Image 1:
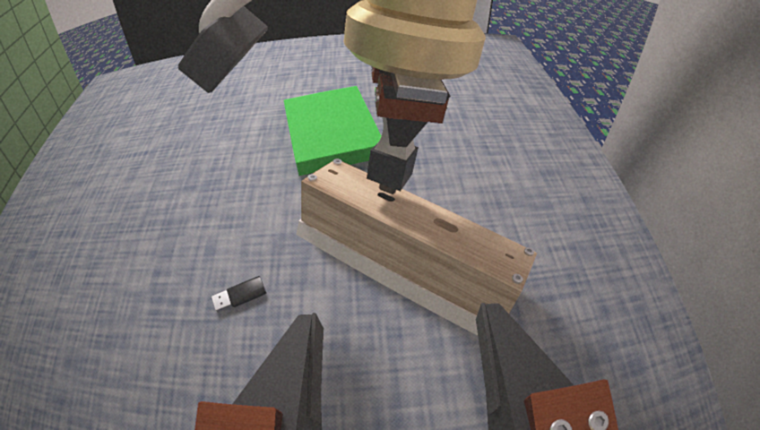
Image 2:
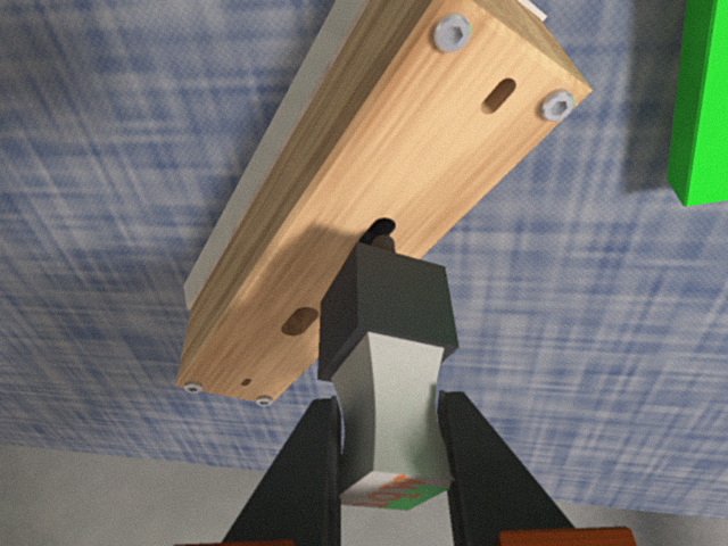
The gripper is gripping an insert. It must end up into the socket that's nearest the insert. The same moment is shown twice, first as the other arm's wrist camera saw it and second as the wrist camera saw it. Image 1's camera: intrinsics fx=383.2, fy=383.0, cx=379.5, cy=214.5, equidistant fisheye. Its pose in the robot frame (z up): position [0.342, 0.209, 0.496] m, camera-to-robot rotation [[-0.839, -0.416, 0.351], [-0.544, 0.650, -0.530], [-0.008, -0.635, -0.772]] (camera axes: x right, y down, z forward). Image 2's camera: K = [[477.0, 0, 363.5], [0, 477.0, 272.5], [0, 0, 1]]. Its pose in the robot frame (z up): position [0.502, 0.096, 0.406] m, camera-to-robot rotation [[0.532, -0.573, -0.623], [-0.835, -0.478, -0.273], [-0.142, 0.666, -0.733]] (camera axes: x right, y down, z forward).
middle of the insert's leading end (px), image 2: (378, 249)
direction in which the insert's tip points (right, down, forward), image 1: [-0.14, 0.75, 0.65]
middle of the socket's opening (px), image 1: (386, 196)
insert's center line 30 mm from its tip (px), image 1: (394, 151)

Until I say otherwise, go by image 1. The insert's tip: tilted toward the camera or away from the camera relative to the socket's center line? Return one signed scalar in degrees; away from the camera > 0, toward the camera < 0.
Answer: +2.4

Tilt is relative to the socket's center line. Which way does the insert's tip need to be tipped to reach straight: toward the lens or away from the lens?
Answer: Toward the lens, by 2.4°.
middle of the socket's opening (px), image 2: (376, 234)
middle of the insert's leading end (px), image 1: (387, 190)
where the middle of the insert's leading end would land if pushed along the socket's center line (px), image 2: (376, 234)

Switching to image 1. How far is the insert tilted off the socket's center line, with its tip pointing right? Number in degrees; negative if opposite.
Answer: -1.0

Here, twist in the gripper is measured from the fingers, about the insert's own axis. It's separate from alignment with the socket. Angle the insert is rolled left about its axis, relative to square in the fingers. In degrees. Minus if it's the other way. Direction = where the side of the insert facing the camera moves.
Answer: +27.3

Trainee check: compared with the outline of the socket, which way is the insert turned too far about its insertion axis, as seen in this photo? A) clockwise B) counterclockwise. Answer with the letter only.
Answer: B
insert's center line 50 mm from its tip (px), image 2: (389, 450)
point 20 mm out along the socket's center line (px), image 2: (383, 295)
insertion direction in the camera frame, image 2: [-0.07, -0.76, 0.64]
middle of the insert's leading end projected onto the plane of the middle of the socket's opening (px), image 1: (386, 196)
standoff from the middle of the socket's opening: 5 mm
